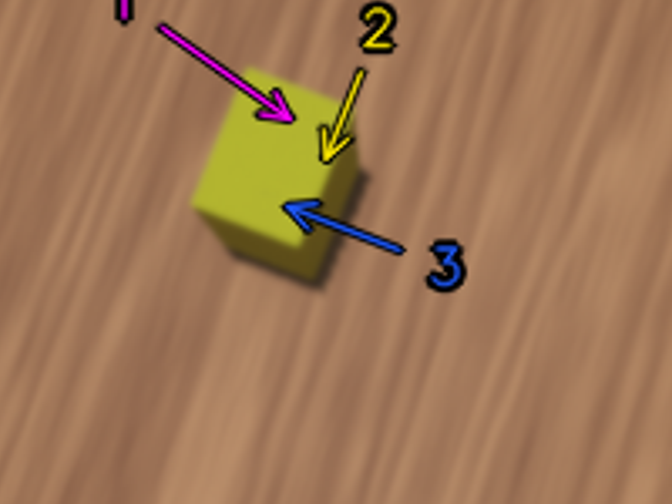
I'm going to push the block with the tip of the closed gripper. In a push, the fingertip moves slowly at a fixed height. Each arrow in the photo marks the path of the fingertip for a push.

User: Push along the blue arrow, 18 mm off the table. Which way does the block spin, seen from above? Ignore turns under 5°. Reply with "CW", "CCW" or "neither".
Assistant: CW
